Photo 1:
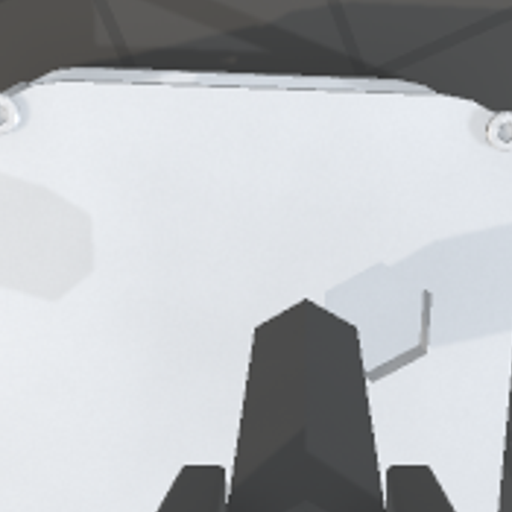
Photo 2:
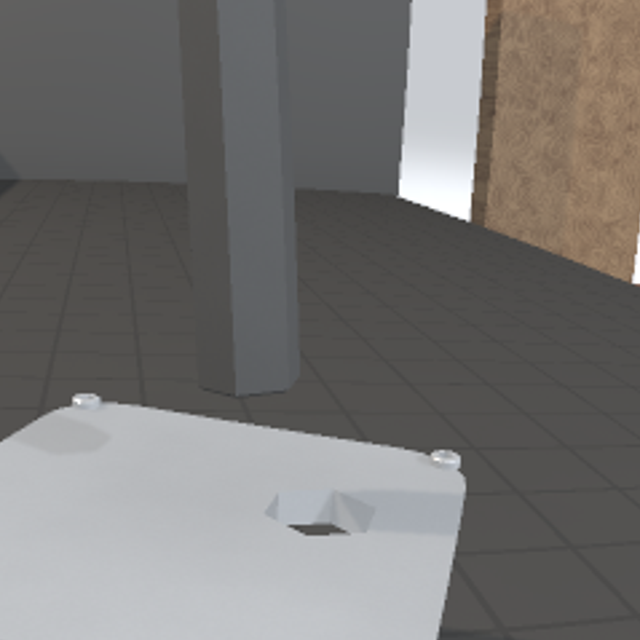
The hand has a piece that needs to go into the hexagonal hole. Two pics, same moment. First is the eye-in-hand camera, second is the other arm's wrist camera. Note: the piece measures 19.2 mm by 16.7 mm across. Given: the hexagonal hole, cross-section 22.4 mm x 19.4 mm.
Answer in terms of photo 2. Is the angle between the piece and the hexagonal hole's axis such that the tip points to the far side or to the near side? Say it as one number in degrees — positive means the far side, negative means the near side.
-1

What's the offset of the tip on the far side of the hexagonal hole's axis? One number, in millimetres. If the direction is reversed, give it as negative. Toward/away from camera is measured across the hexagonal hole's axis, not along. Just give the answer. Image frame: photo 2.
3.0

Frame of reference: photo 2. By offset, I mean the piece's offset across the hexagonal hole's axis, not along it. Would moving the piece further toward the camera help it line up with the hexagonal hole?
Yes

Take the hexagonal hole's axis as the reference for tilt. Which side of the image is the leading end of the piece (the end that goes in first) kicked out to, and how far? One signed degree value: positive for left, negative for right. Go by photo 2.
-6°

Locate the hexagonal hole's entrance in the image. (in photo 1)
(377, 323)

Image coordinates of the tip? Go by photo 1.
(306, 355)

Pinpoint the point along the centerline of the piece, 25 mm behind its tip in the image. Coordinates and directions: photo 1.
(306, 397)

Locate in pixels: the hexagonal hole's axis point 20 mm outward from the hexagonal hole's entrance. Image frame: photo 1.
(395, 349)

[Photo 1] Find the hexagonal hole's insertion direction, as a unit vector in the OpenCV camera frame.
[-0.10, -0.35, 0.93]

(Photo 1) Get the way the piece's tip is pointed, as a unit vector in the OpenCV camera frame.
[0.00, -0.35, 0.93]

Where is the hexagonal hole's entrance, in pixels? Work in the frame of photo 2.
(321, 511)

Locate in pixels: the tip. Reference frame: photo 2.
(250, 384)

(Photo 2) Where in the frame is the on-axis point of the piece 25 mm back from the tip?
(244, 247)

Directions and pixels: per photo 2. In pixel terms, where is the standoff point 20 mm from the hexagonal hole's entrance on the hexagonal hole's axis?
(331, 410)

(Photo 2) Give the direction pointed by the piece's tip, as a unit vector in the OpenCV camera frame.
[0.05, 0.97, 0.25]

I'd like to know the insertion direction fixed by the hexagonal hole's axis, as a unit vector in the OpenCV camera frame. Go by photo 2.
[-0.05, 0.96, 0.28]

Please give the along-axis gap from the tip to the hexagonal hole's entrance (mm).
22.8

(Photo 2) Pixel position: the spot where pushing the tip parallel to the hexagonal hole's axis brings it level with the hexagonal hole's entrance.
(242, 498)

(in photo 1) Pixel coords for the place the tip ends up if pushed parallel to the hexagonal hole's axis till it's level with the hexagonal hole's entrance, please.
(292, 324)
